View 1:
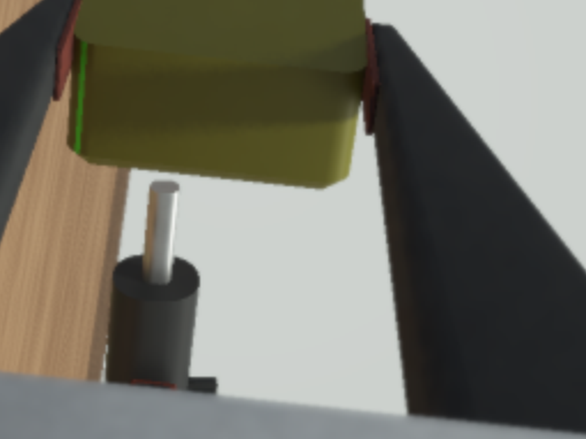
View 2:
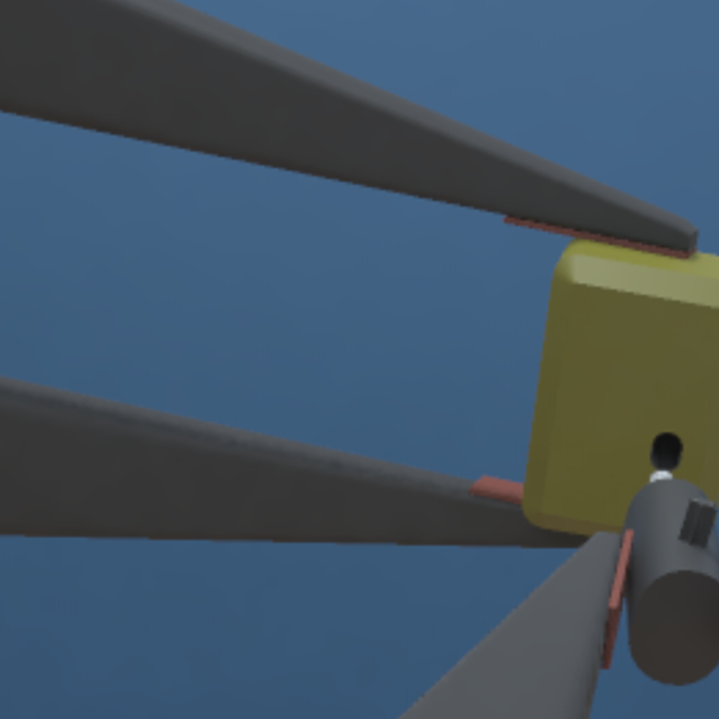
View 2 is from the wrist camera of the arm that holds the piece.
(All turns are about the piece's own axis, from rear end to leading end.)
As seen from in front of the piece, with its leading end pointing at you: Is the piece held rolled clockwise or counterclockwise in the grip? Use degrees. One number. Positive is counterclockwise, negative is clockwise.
9

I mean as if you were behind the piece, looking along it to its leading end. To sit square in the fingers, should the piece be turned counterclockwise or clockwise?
counterclockwise
